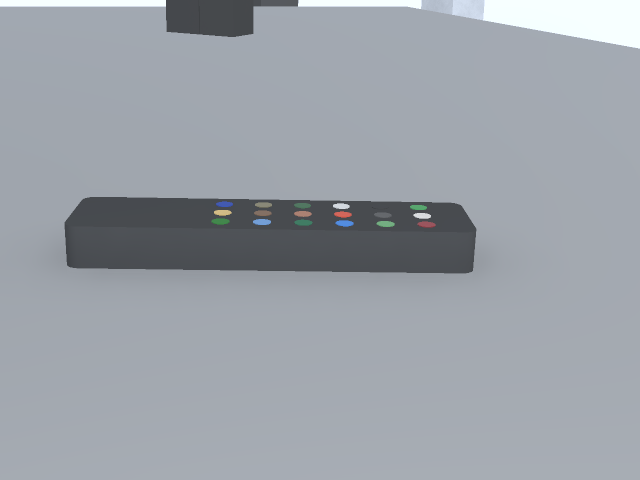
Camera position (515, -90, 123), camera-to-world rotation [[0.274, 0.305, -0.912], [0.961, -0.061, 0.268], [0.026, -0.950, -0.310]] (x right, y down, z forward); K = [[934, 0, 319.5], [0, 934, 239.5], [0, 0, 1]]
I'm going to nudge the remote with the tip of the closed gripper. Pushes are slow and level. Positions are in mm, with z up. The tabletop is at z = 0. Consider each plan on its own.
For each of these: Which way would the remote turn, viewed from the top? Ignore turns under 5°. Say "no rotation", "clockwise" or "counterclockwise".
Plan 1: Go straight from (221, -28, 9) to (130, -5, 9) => clockwise
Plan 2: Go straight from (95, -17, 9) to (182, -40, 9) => counterclockwise
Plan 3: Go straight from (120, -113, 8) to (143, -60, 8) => no rotation
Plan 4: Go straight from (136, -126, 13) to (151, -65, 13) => no rotation
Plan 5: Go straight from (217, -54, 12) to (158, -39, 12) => clockwise
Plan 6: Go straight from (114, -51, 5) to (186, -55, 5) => counterclockwise
